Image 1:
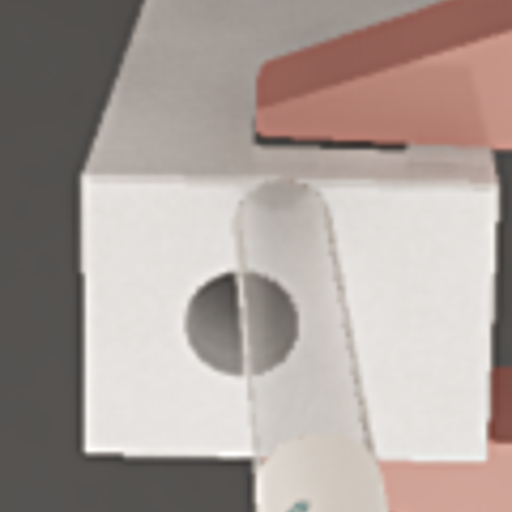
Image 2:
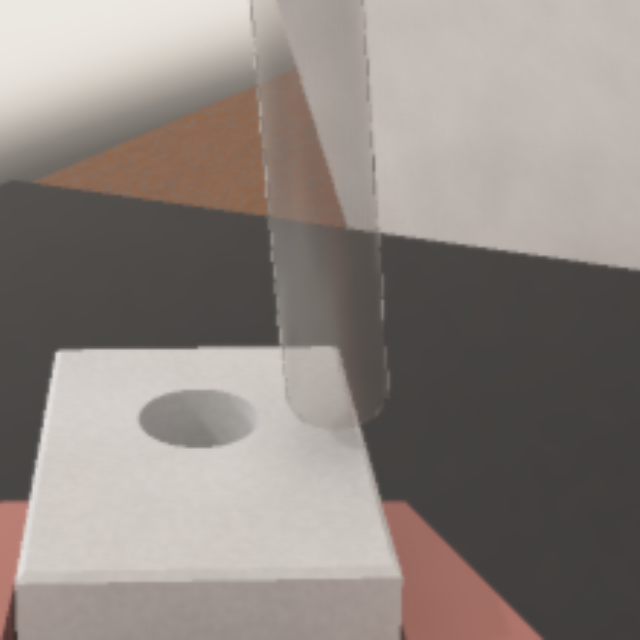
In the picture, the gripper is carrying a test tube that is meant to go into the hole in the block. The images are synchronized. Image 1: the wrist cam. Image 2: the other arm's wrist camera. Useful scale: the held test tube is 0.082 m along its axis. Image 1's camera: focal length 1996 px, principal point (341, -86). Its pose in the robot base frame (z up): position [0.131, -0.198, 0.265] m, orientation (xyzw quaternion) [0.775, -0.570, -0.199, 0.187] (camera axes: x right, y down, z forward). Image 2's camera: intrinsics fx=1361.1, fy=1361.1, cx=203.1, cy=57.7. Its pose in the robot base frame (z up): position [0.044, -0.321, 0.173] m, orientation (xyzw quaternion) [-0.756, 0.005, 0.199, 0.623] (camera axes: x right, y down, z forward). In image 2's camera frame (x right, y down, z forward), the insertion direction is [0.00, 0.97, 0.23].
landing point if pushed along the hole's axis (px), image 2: (336, 436)
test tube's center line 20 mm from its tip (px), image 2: (321, 194)
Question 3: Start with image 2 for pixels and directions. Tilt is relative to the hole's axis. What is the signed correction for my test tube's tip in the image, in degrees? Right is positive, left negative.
-5°
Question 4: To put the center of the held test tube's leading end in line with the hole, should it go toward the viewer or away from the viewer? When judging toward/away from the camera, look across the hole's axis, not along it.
away
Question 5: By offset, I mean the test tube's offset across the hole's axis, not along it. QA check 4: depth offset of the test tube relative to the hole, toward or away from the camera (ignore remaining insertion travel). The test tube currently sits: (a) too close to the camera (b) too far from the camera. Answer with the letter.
a
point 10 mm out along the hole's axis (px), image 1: (235, 372)
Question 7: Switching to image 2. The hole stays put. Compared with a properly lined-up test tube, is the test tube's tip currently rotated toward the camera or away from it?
The tip is rotated 6° away from the camera.
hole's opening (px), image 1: (241, 324)
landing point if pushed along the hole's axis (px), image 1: (282, 205)
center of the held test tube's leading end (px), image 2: (337, 401)
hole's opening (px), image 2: (198, 417)
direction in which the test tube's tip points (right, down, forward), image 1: [-0.09, -0.33, 0.94]
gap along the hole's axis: 3.3 mm
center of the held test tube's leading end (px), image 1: (281, 219)
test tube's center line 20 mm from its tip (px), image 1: (297, 334)
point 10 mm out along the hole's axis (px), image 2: (198, 314)
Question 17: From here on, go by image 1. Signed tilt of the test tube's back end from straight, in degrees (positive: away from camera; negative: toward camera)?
+5°
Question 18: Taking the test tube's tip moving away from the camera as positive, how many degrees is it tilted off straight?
-5°
